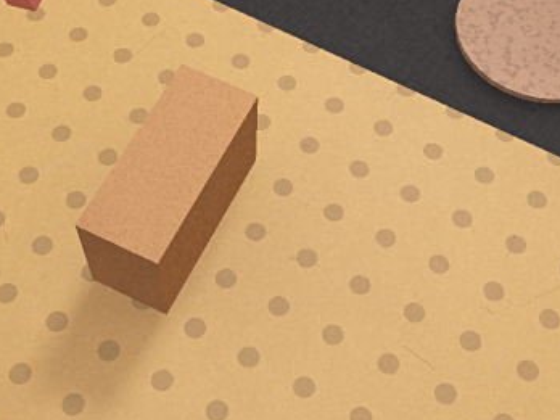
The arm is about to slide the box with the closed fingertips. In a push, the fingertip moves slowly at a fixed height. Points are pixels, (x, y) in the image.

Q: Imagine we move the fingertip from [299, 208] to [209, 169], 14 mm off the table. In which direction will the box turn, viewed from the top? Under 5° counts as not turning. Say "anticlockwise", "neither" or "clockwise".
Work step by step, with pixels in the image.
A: In the image, it goes mostly left.
The center of mass is at [174, 189]. Projected to the push's height, it's at [175, 204].
The push's line passes above the center of mass.
Pushing left, above the center of mass, turns it counterclockwise.
Answer: anticlockwise
